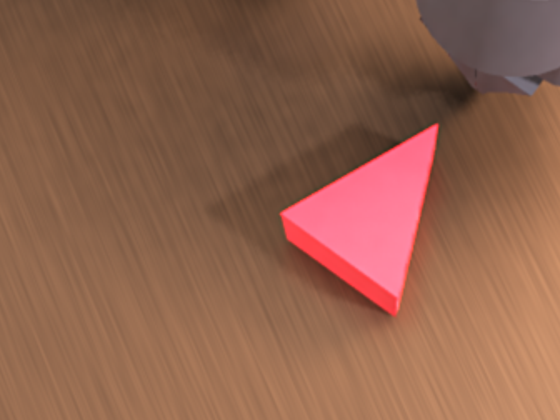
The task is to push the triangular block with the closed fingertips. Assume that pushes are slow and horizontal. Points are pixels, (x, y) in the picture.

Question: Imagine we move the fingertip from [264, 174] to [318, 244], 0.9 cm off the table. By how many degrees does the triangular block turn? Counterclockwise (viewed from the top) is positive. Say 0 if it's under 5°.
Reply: 31
